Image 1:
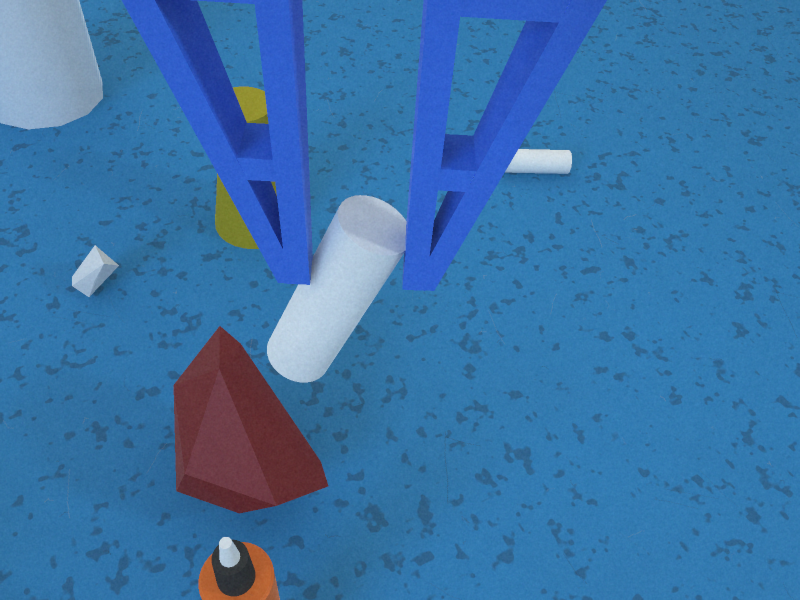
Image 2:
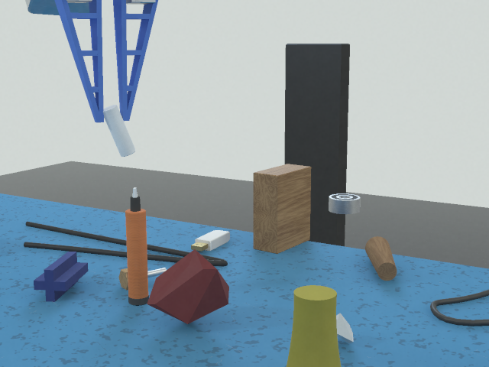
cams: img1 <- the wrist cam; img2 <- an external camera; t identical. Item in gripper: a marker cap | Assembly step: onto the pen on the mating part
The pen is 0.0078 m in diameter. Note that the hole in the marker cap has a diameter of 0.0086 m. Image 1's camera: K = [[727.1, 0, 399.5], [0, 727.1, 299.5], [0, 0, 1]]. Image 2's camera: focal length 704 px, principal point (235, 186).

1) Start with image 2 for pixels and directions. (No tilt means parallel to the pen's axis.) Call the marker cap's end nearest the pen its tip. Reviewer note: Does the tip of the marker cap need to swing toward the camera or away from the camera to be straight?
The tip needs to swing 8° toward the camera.
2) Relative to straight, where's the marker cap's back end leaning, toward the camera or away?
It's leaning toward the camera.
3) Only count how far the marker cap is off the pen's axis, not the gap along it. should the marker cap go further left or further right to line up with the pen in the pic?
further right
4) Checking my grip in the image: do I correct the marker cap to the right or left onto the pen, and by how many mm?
Right, 3.7 mm
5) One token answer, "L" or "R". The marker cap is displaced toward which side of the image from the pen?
L
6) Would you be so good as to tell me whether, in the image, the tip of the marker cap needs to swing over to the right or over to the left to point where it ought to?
It needs to swing 20° over to the left.
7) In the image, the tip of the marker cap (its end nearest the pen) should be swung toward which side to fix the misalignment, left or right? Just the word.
left
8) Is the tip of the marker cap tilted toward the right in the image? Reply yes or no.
yes
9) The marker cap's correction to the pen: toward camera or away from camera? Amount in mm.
Away from camera, 24.9 mm.
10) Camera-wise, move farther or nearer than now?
Farther
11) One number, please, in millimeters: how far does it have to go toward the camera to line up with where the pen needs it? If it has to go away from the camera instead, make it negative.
-24.9 mm
